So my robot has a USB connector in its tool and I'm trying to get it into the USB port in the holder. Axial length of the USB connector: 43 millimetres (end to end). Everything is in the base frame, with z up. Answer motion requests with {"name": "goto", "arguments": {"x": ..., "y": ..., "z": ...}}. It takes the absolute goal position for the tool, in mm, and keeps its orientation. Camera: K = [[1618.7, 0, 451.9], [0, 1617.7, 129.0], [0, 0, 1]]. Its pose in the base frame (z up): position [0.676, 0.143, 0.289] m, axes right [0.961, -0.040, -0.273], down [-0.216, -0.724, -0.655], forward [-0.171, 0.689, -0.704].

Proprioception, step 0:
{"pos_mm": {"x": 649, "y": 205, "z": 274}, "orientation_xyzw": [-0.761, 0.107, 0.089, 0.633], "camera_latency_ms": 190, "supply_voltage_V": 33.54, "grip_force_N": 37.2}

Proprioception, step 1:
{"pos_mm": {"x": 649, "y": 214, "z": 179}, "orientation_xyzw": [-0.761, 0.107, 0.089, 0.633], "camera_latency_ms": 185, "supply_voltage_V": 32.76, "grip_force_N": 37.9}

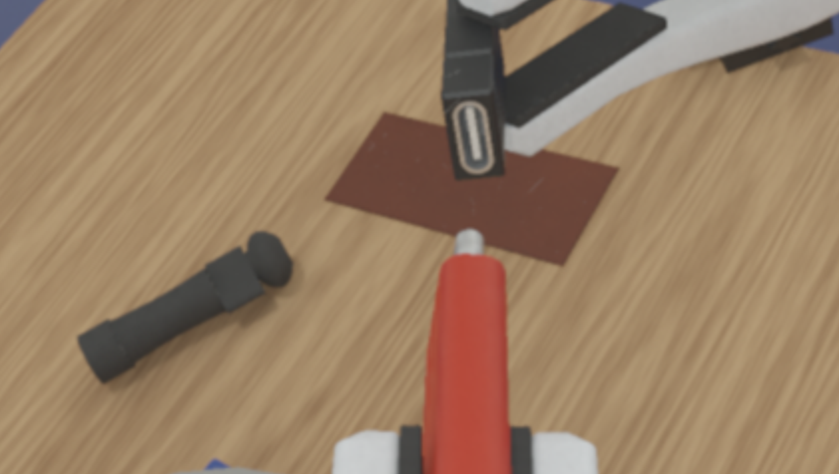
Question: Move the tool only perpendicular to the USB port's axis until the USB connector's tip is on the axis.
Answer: {"name": "goto", "arguments": {"x": 648, "y": 213, "z": 175}}
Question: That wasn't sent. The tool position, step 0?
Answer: {"x": 649, "y": 205, "z": 274}
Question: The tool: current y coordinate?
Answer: 214
